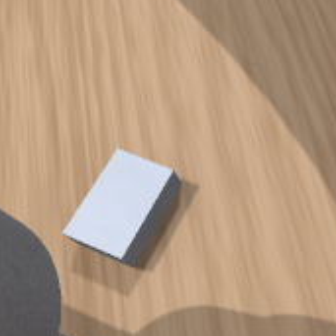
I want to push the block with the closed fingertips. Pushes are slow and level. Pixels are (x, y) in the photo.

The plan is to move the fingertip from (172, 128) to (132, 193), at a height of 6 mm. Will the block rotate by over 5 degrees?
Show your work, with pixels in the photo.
In the photo, it goes mostly down.
The center of mass is at (125, 206).
The push's line passes through the center of mass.
Pushing down, through the center of mass, slides it with almost no turn.
Answer: No
